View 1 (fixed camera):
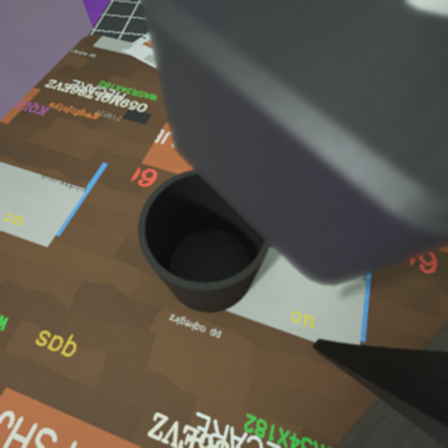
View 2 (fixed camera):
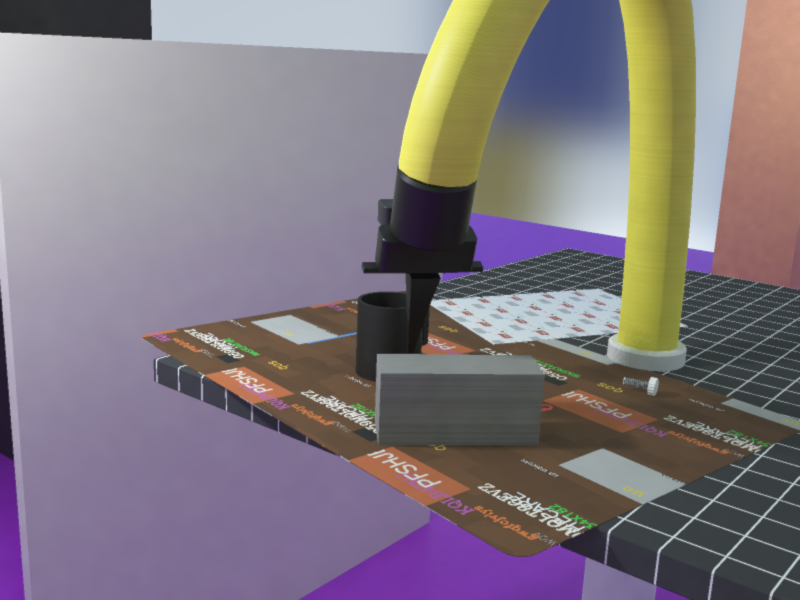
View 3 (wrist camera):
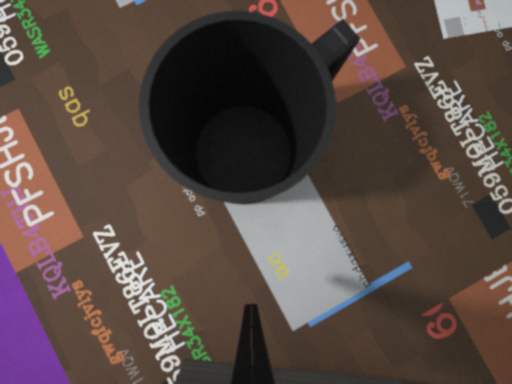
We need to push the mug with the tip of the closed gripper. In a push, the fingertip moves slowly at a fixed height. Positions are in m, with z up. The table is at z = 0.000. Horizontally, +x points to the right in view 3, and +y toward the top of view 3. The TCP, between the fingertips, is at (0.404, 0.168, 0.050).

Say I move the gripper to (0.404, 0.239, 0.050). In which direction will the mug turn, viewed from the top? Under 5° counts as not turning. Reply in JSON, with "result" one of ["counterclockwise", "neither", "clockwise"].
{"result": "neither"}

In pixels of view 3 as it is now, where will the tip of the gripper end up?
(251, 158)

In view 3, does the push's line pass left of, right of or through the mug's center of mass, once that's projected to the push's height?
Through it
